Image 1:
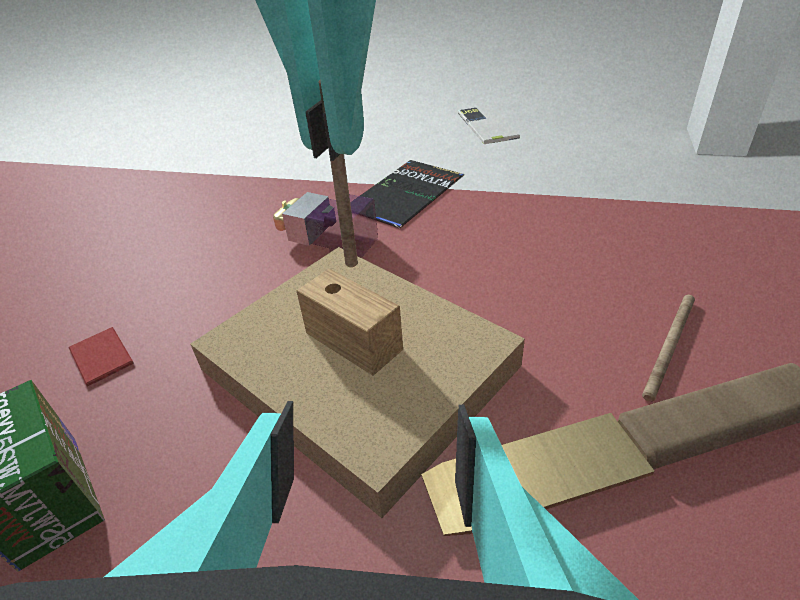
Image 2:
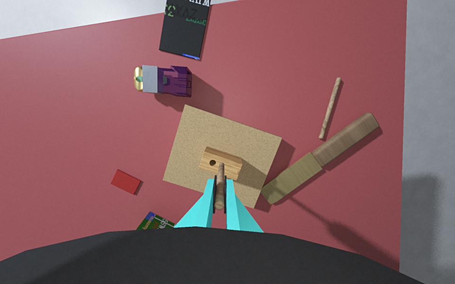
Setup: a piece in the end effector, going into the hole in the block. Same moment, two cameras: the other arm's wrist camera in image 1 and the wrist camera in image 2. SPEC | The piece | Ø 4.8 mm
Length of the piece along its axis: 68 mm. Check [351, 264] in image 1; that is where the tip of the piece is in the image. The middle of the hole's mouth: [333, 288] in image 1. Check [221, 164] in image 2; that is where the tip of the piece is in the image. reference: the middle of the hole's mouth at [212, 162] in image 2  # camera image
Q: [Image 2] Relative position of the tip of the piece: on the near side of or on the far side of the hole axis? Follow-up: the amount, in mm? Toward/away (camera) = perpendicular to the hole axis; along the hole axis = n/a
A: Near side, 3.5 mm
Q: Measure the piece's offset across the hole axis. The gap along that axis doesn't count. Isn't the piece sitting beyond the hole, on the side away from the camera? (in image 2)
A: No
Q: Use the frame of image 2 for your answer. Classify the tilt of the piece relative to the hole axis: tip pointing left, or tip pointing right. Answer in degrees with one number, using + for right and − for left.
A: 0
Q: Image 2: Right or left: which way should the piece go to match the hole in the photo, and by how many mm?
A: Left, 8.3 mm
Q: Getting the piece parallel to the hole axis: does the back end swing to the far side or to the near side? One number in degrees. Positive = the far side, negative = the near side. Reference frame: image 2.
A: 0
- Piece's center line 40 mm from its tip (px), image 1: [338, 166]
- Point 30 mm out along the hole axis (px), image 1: [321, 223]
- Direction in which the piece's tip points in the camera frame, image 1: [0.06, 0.77, 0.64]
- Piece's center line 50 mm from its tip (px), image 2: [220, 190]
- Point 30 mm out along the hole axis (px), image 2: [209, 174]
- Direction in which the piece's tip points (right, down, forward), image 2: [-0.02, -0.17, 0.99]
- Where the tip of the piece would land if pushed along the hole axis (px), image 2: [222, 160]
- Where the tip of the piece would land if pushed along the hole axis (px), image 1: [355, 289]
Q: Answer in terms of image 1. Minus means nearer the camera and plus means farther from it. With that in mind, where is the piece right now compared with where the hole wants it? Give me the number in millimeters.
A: -3.0 mm
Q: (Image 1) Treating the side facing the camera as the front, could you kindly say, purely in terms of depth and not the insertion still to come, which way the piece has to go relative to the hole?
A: Toward the back
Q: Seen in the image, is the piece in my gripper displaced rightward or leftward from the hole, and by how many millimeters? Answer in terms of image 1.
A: Rightward, 8.5 mm
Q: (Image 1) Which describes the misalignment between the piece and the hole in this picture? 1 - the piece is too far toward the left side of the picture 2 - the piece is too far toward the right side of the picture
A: 2
